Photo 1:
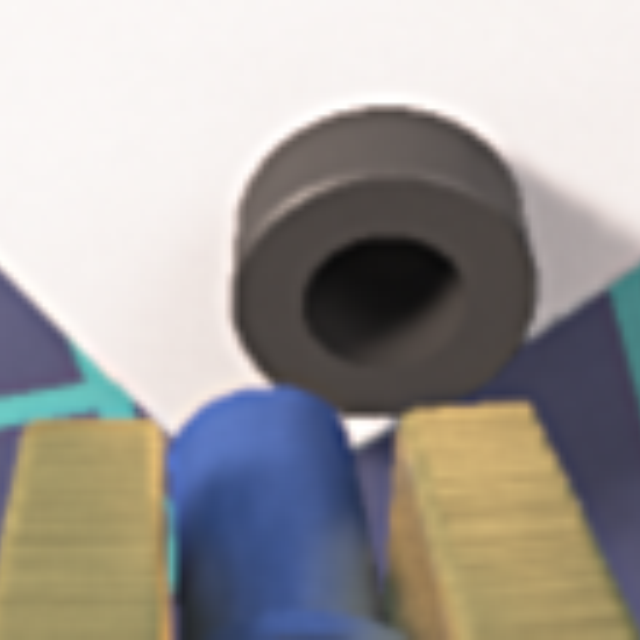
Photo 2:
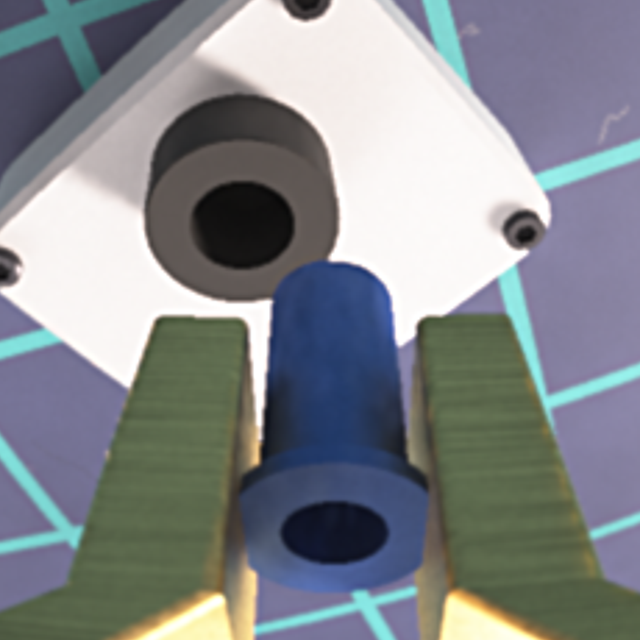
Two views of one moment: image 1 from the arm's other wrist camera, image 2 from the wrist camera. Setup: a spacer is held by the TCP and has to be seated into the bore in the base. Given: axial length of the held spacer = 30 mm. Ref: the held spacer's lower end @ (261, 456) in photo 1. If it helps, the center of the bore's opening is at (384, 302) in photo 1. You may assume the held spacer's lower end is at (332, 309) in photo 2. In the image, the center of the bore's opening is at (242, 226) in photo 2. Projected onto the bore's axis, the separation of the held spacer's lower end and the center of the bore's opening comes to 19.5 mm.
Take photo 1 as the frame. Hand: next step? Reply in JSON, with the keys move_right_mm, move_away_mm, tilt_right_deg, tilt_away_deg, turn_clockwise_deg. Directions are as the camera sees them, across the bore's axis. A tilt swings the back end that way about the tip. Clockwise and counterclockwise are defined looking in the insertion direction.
{"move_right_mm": 9.3, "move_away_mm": -1.1, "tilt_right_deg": -5, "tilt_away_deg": 0, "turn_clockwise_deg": 0}
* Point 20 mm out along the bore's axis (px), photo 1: (393, 444)
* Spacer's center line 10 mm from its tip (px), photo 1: (271, 539)
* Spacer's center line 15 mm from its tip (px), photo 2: (333, 409)
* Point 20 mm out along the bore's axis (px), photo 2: (245, 329)
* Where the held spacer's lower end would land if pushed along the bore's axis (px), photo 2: (316, 211)
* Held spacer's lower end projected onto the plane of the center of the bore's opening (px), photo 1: (268, 317)
